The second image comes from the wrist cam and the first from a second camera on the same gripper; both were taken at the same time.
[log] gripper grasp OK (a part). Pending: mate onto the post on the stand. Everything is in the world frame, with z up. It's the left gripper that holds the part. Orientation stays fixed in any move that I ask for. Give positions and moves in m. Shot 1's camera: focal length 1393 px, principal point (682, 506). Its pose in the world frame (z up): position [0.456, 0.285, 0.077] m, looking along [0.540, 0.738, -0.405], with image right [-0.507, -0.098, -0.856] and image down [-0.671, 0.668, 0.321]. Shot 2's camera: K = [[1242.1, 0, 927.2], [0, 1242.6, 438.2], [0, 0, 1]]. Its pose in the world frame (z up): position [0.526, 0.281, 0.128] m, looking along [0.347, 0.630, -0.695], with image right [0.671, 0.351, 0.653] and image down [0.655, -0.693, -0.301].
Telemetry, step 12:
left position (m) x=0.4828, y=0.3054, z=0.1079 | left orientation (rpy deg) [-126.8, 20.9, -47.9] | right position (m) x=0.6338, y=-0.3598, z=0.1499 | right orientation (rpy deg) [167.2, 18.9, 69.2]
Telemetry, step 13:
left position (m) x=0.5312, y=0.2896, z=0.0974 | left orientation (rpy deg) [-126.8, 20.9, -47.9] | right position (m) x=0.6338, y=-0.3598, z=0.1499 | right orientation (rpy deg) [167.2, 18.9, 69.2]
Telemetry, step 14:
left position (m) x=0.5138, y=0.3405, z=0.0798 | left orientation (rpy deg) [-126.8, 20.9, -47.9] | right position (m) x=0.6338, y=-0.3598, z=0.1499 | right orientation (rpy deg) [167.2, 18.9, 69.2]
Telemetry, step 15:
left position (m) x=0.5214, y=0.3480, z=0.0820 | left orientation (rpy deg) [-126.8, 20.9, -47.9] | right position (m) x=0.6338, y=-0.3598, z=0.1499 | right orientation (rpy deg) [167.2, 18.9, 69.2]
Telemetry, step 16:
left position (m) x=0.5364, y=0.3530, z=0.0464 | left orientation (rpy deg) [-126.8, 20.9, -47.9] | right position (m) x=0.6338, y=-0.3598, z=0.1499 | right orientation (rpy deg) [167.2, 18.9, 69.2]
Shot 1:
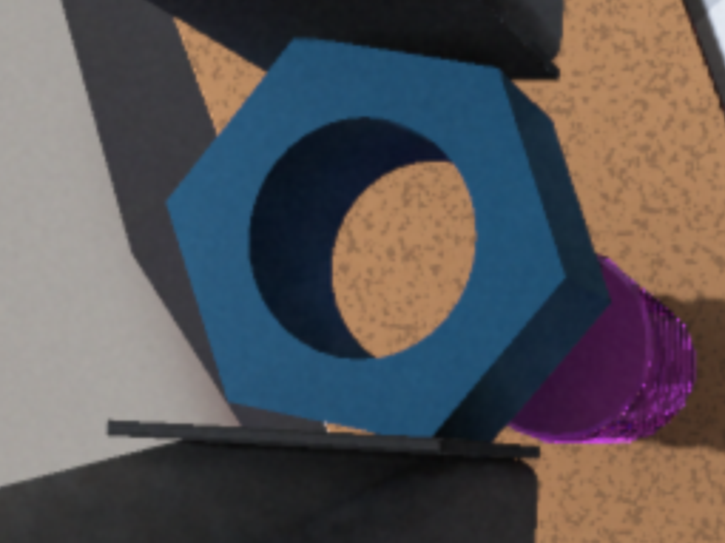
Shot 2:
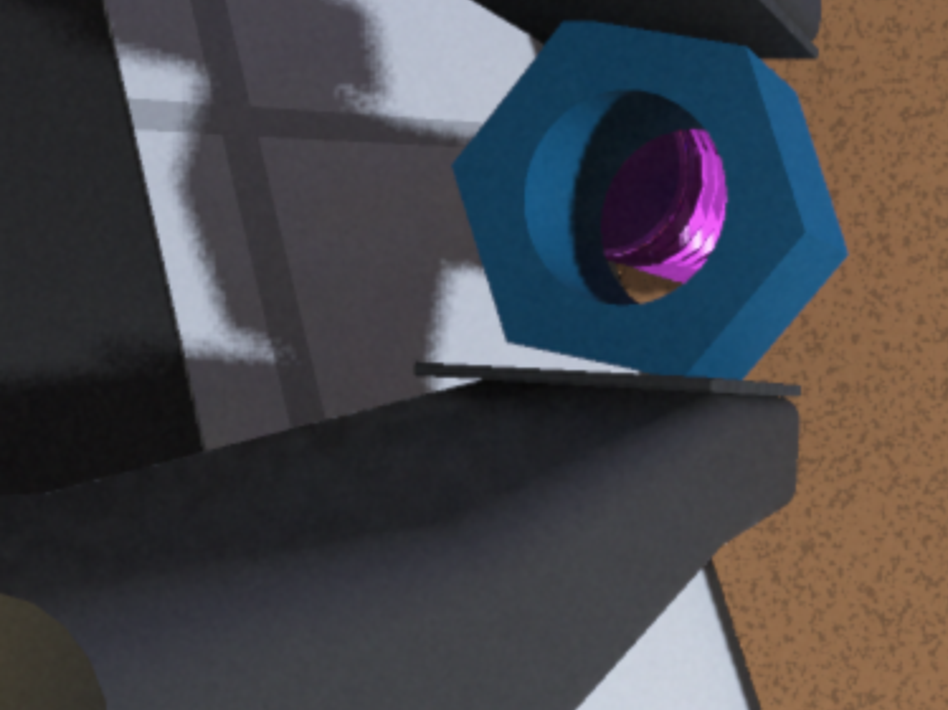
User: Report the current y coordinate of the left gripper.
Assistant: 0.3530
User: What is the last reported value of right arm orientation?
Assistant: [167.2, 18.9, 69.2]
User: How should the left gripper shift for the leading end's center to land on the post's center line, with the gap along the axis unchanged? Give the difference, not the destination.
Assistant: x=-0.0089, y=0.0024, z=-0.0058
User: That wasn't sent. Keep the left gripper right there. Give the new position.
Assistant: x=0.5364, y=0.3530, z=0.0464
